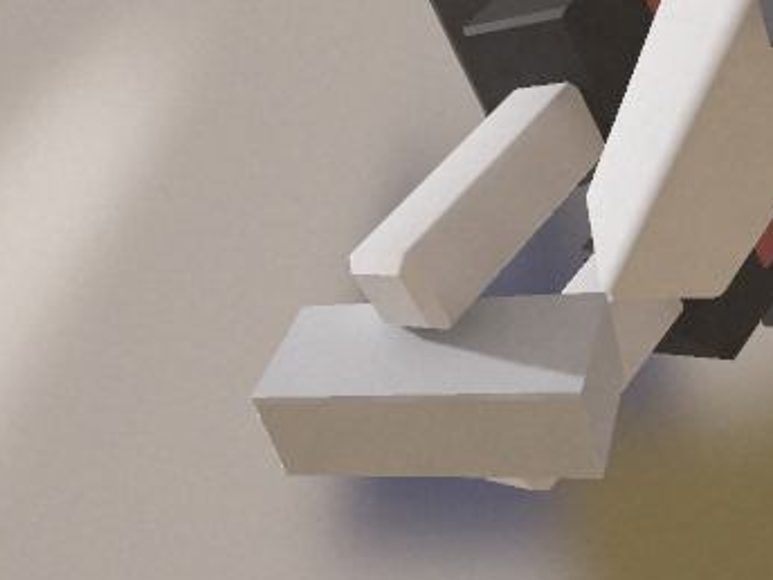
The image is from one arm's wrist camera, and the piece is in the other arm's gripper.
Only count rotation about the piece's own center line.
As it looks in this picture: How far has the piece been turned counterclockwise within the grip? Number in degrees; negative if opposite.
-14
